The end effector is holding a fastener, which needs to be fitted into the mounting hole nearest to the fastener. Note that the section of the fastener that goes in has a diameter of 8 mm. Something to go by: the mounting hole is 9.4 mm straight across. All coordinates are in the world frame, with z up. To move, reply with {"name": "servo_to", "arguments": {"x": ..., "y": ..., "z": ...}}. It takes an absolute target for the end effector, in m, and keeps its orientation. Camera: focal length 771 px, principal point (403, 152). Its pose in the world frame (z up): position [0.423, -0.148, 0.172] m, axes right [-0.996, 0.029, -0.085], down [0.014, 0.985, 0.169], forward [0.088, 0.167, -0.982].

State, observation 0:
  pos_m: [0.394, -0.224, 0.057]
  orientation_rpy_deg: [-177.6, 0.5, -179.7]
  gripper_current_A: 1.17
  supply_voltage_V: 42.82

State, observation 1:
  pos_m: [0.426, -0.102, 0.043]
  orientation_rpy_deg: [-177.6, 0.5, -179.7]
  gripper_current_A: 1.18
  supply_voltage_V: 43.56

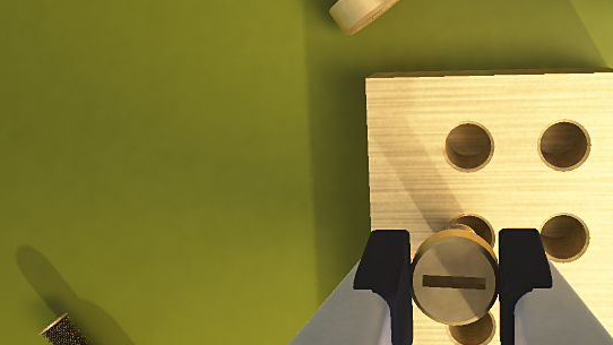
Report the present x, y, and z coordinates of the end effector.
[0.426, -0.102, 0.043]
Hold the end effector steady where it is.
{"name": "servo_to", "arguments": {"x": 0.426, "y": -0.102, "z": 0.043}}
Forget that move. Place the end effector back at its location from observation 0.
{"name": "servo_to", "arguments": {"x": 0.394, "y": -0.224, "z": 0.057}}
